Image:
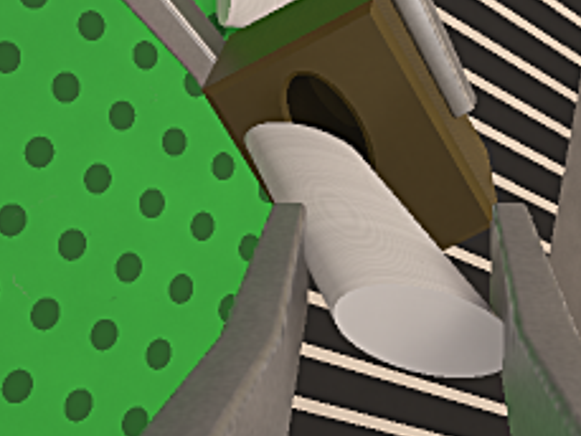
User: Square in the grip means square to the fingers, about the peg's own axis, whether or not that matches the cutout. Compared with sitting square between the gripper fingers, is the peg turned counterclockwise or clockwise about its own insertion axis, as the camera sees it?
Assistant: Clockwise
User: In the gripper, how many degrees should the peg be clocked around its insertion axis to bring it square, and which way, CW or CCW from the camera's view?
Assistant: 21° CCW
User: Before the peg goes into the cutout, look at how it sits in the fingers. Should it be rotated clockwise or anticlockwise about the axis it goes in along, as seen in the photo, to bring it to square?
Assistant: It should be rotated anticlockwise.
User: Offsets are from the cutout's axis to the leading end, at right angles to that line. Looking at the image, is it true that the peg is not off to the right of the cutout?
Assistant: Yes
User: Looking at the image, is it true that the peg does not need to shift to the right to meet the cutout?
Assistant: No
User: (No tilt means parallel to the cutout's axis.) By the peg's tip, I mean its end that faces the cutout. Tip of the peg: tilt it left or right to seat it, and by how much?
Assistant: Right by 13°
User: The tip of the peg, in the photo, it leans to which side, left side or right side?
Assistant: left
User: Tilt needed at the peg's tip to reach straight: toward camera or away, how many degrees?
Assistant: Toward, 9°
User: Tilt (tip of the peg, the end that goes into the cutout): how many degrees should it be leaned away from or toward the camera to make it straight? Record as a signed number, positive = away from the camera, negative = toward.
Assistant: -9°
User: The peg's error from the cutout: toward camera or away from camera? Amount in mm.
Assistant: Away from camera, 1.7 mm.
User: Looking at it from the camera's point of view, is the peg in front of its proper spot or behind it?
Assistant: behind
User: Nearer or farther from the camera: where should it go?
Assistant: nearer
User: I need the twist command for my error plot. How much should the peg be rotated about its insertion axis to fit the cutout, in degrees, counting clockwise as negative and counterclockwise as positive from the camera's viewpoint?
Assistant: -39°
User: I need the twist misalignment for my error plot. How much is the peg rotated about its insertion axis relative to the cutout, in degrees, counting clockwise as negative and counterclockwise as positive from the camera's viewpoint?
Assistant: 39°
